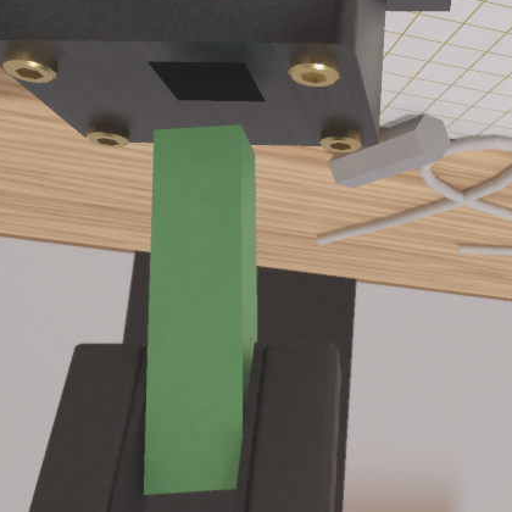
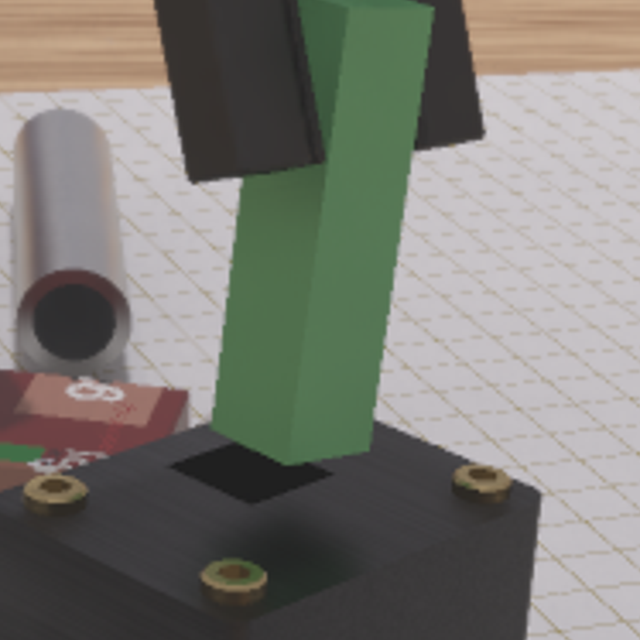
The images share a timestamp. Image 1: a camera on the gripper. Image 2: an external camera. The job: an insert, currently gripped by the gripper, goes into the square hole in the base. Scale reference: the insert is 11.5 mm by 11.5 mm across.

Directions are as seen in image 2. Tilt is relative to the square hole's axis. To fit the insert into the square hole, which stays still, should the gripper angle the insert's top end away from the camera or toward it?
Angle the top end 5 degrees toward the camera.

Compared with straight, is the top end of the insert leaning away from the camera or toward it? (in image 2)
Away

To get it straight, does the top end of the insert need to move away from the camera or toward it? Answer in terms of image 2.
Toward

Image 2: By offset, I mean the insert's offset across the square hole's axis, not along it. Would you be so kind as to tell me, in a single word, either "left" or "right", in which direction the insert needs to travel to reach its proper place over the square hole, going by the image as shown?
left

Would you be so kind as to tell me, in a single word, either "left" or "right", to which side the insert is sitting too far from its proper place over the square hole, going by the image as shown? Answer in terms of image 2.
right

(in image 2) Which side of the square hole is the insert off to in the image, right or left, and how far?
Right, 3.8 mm

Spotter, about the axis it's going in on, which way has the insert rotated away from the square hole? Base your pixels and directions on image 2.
Clockwise

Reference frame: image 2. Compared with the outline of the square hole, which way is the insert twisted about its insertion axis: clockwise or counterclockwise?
It's twisted clockwise.

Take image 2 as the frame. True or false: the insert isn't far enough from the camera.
True

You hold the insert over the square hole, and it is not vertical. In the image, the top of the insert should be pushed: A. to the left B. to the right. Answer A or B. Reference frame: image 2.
A

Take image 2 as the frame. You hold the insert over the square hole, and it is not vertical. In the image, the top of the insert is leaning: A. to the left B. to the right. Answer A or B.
B
